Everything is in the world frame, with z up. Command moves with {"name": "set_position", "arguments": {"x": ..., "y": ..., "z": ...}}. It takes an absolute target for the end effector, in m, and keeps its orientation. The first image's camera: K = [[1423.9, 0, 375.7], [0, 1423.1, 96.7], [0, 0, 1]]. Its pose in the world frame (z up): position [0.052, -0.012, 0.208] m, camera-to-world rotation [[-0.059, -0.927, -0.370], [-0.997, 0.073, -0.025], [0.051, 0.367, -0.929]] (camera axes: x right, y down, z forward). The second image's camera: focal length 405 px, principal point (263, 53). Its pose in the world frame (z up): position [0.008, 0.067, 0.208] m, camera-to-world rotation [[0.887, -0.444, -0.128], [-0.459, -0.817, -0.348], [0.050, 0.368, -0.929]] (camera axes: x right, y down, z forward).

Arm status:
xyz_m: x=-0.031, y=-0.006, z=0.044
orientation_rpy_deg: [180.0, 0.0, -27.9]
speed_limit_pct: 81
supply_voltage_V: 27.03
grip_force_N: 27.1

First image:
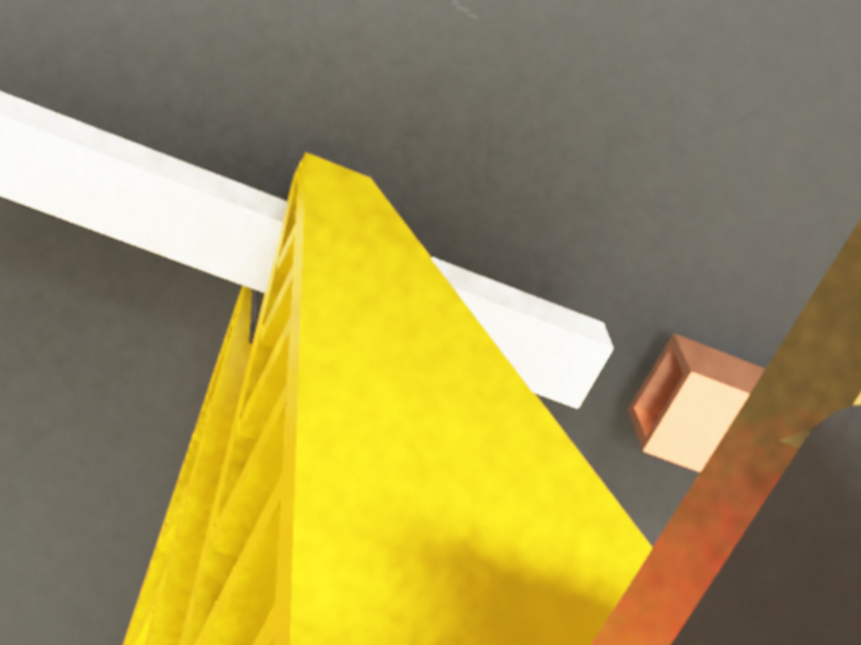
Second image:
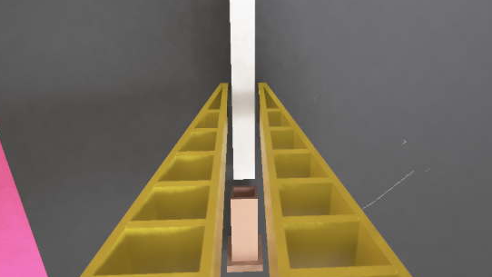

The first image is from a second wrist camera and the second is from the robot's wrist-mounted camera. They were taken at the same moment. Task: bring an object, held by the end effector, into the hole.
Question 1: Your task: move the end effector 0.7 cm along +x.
{"name": "set_position", "arguments": {"x": -0.024, "y": -0.006, "z": 0.044}}
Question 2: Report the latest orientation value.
[180.0, 0.0, -27.9]
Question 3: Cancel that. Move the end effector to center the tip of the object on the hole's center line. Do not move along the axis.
{"name": "set_position", "arguments": {"x": -0.031, "y": -0.006, "z": 0.044}}
